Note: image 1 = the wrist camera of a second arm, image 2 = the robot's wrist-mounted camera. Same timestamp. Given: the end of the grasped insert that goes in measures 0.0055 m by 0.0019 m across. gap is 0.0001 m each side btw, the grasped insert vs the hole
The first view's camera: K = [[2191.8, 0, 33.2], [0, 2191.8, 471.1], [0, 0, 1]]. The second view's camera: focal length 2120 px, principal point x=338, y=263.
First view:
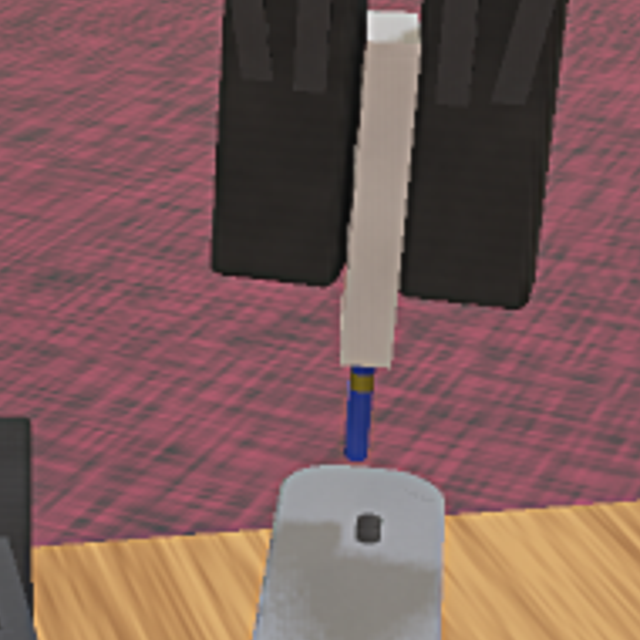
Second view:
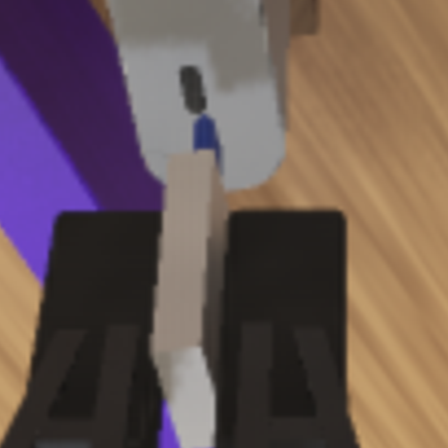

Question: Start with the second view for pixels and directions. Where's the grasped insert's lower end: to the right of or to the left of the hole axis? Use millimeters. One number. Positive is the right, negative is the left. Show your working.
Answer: Tip at x=208, y=137, hole at x=193, y=89
Gap along the axis ≈ 6.8 mm
Pushed straight in, it lands at x=211, y=96
Its miss has a component of 19.2 px to the right
Scale that way ≈ 10.44 px/mm
Offset = 19.2 / 10.44 = 1.8 mm
=> 1.8

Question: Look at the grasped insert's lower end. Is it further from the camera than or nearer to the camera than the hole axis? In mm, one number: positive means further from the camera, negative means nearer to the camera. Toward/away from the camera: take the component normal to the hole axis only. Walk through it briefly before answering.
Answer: The second view: tip at x=208, y=137, hole at x=193, y=89
The first view: tip at x=355, y=449, hole at x=368, y=528
Let g be the gap along the axis, d the offset away from the second view's camera, and s the offset to the right in the second view
s ≈ 1.8 mm
In the second view it looks 4.3 mm out along the axis: 0.56 g + 0.83 d - 0.01 s = 4.3
In the first view it looks 6.5 mm out along the axis: 0.9 g + 0.43 d + 0.11 s = 6.5
Solving: g = 6.7 mm, d = 0.7 mm
=> 0.7

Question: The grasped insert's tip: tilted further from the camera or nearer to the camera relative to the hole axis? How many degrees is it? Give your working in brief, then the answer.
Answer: If it were straight, the grasped insert would be seen about 35° from end-on
It's seen about 37° from end-on
Its back end leans 37 - 35 = 2° further from the camera, so its tip points nearer to the camera
=> nearer, 2°

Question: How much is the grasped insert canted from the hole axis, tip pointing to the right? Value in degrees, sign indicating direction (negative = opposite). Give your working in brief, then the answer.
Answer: Tip at x=208, y=137
30 mm back along its center line: x=194, y=355
If it were straight, that would be at x=192, y=345
The difference has a component of 2.3 px to the right
At about 12.11 px/mm, that's 2.3 / 12.11 = 0.2 mm
Its back end leans asin(0.2 / 30) = 0° that way
=> 0

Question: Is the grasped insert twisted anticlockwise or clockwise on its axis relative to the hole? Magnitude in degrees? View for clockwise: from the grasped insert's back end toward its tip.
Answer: anticlockwise, 3°
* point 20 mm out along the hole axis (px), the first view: x=388, y=306
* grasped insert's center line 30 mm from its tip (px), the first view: x=386, y=95
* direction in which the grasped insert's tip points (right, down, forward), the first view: [-0.02, 0.92, 0.40]
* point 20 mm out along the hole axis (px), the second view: x=181, y=215
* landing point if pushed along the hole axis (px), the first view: x=349, y=521

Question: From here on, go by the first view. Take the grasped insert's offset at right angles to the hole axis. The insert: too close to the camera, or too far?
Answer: Too far

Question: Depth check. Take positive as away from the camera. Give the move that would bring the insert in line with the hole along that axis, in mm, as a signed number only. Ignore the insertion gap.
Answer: -1.0
